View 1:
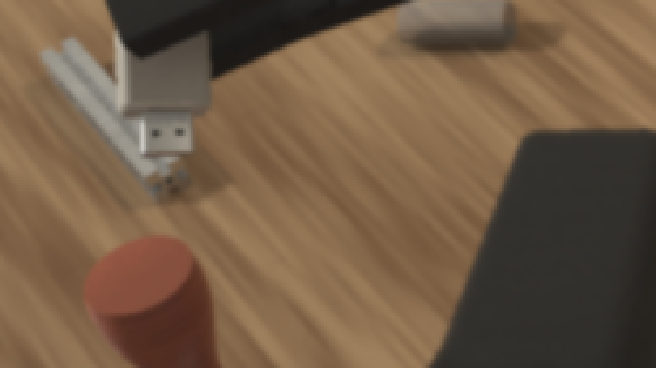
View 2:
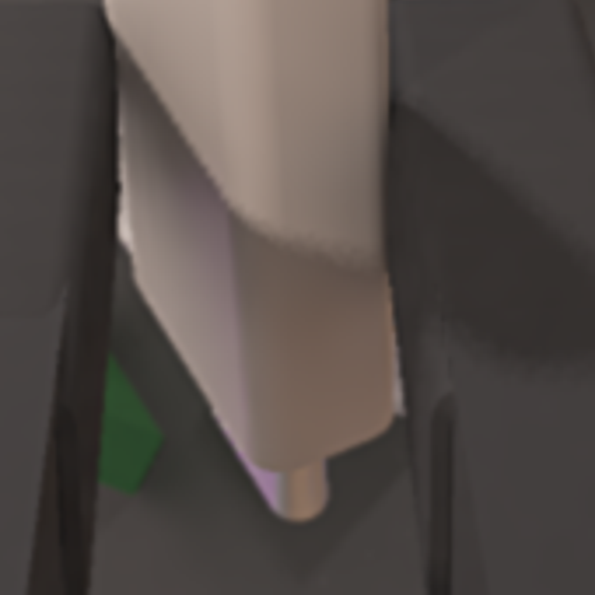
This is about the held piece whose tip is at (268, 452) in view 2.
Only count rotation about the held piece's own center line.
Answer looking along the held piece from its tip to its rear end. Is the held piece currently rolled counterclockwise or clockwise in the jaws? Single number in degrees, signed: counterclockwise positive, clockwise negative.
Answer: -25
